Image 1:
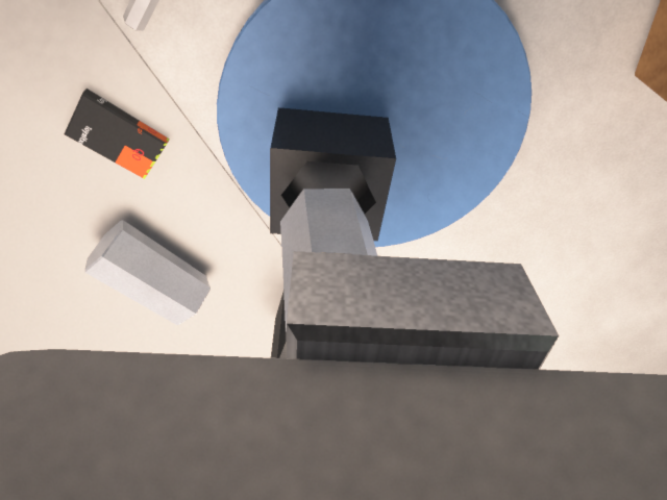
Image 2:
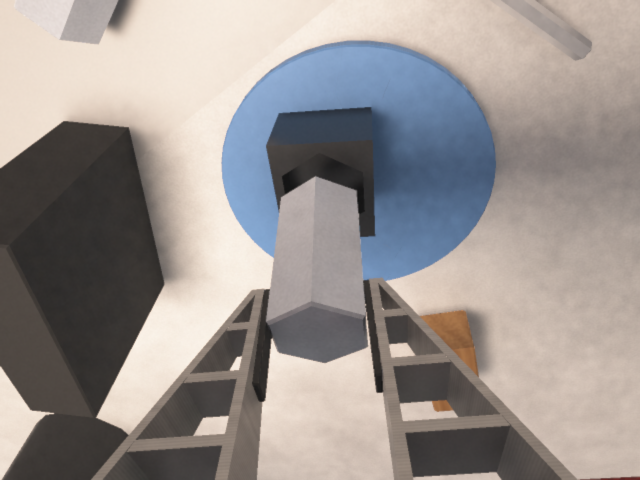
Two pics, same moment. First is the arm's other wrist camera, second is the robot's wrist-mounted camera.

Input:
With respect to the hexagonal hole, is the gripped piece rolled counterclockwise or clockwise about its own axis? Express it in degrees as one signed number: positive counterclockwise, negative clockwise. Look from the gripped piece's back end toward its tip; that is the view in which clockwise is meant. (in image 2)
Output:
1
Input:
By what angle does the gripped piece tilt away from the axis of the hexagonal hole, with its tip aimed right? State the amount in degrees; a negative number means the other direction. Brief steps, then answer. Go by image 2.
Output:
Tip at [321, 209]
30 mm back along its center line: [319, 296]
If it were straight, that would be at [310, 286]
The difference has a component of 10.6 px right
At about 4.5 px/mm, that's 10.6 / 4.5 = 2.4 mm
Its back end leans asin(2.4 / 30) = 5° that way, so its tip points left
Final answer: -5
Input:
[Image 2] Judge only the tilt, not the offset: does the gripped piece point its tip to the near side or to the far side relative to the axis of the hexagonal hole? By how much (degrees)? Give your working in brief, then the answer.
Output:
If it were straight, the gripped piece would be seen about 35° from end-on
It's seen about 41° from end-on
Its back end leans 41 - 35 = 6° to the far side, so its tip points to the near side
Final answer: Near side, 6 deg
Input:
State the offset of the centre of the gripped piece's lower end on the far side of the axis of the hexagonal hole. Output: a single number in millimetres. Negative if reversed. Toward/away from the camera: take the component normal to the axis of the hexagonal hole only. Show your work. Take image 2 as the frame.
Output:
Image 2: tip at [321, 209], hexagonal hole at [324, 194]
Image 1: tip at [324, 219], hexagonal hole at [328, 198]
Let g be the gap along the axis, d the offset away from image 2's camera, and s the offset to the right in image 2
s ≈ -0.3 mm
In image 2 it looks 4.1 mm out along the axis: 0.54 g + 0.84 d = 4.1
In image 1 it looks -1.1 mm across the axis (right is positive): 0.96 d + 0.29 s = -1.1
Solving: g = 9.2 mm, d = -1.1 mm
Final answer: -1.1
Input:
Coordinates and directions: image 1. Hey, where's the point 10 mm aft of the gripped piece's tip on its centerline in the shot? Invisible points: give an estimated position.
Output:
[328, 243]
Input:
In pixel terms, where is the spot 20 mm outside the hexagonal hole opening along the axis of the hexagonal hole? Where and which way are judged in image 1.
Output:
[328, 247]
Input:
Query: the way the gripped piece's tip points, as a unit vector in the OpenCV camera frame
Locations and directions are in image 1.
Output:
[-0.12, -0.65, 0.75]
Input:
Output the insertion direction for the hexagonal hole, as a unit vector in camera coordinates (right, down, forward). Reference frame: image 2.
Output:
[0.08, -0.62, 0.78]
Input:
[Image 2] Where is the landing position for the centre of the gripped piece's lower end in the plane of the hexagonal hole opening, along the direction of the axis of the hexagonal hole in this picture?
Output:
[323, 190]
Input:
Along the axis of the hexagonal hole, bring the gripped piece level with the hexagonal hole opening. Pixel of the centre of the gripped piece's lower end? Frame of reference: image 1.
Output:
[324, 198]
